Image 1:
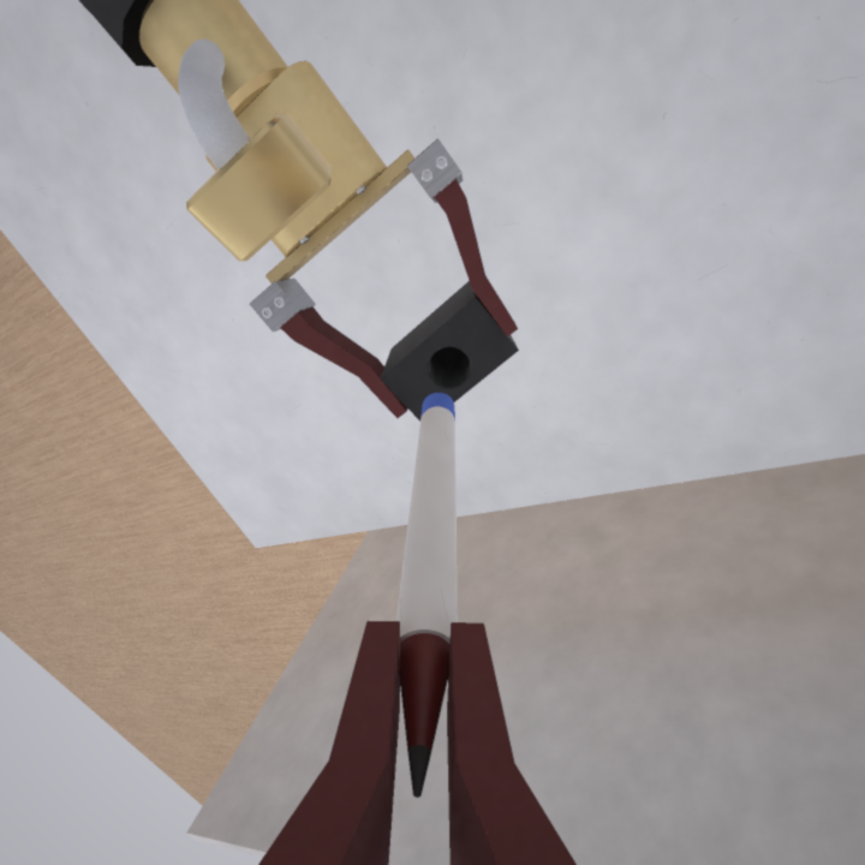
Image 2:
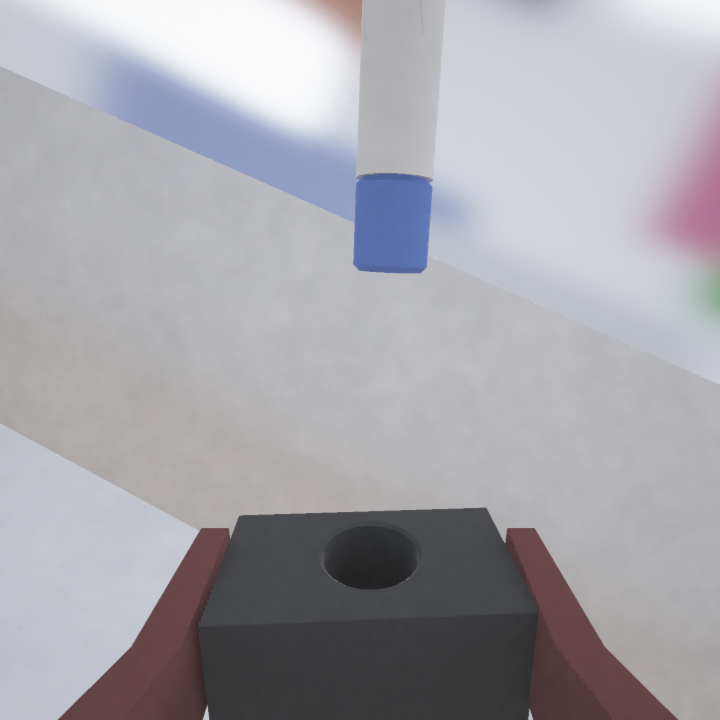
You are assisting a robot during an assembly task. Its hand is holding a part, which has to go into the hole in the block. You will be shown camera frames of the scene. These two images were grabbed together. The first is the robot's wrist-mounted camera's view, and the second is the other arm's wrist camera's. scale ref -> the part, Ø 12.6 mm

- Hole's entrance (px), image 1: (449, 367)
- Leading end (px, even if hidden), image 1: (438, 406)
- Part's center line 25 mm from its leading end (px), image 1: (437, 434)
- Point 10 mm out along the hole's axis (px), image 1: (449, 373)
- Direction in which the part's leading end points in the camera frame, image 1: [0.02, -0.43, 0.90]
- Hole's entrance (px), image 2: (370, 551)
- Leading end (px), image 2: (389, 271)
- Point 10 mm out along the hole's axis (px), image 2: (370, 510)
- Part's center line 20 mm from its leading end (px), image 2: (396, 146)
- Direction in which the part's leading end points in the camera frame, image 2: [-0.04, 0.97, 0.23]
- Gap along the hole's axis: 58.9 mm
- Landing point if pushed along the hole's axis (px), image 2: (387, 562)
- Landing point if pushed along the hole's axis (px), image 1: (439, 366)
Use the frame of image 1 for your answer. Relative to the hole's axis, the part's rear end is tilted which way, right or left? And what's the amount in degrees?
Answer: 1° left
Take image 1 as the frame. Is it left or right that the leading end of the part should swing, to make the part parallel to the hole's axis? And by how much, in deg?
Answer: 1° left
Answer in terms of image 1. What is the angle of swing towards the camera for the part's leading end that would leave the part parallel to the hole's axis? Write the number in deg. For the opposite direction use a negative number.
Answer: -3
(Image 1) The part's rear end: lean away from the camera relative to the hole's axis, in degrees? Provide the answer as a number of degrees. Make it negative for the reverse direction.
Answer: 3
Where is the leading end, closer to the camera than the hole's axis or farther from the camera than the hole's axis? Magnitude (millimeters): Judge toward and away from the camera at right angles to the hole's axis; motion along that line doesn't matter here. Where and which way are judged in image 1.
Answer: 0.6 mm closer
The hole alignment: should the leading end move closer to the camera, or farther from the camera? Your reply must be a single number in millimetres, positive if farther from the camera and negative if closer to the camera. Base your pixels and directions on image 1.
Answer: 0.6
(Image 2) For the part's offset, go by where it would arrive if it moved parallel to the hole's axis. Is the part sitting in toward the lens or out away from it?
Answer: in
